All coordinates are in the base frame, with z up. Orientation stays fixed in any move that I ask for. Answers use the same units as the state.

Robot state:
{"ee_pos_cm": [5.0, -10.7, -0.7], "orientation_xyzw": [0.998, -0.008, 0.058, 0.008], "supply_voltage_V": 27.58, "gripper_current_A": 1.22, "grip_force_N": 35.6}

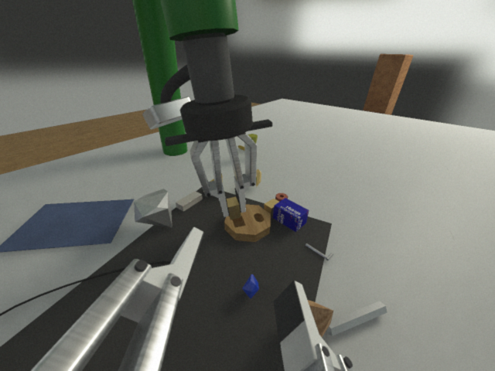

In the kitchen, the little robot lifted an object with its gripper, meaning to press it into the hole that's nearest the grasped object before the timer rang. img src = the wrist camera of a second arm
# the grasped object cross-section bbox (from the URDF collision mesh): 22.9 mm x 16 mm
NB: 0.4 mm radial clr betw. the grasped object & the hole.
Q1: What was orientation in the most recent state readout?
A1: [0.998, -0.008, 0.058, 0.008]

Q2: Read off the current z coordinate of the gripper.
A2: -0.7 cm
